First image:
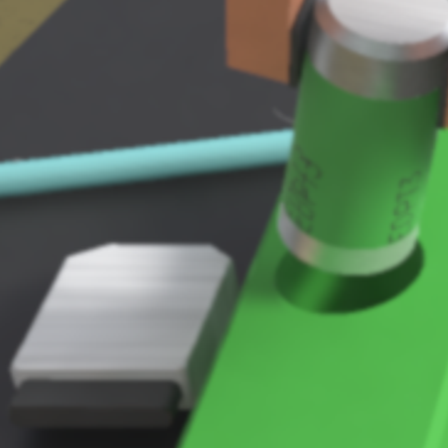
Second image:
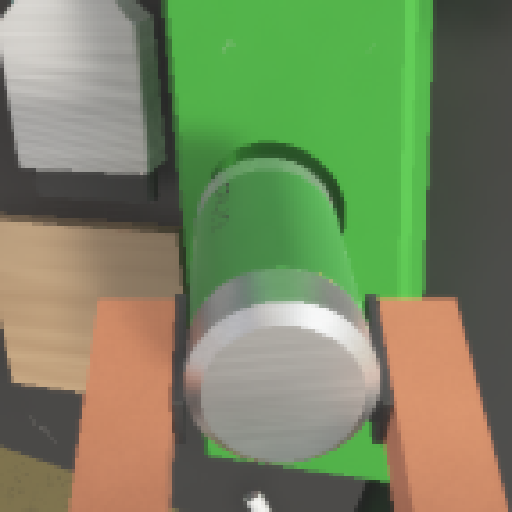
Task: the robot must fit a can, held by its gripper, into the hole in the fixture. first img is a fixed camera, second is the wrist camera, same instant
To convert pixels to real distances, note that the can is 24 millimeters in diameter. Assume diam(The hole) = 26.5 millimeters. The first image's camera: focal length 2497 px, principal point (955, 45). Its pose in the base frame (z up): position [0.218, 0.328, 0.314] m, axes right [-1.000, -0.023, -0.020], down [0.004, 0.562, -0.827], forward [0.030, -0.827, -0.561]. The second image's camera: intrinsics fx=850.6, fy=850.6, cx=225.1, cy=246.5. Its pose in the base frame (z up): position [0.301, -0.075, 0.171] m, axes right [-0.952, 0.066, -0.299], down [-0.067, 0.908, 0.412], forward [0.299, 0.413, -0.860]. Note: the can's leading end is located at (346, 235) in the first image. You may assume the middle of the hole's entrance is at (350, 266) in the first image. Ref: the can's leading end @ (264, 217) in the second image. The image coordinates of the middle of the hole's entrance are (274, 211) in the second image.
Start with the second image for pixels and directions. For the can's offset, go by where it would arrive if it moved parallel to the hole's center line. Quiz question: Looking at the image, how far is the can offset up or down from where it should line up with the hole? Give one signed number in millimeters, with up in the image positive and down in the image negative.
+1 mm
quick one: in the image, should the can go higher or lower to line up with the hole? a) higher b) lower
b
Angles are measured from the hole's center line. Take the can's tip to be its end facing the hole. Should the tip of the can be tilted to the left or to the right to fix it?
The tip should be tilted to the right.
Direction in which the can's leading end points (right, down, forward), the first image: [-0.28, 0.77, 0.57]
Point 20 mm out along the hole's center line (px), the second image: (243, 257)
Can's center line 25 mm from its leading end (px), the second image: (271, 286)
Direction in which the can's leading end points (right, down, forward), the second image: [0.00, -0.44, 0.90]
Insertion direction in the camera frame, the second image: [0.30, -0.41, 0.86]
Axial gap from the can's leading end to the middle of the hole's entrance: 6 mm
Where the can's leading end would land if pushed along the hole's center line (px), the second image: (273, 204)
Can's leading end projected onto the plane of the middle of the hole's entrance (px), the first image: (351, 262)
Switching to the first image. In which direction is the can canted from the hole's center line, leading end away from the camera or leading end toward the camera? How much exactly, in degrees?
8 degrees away
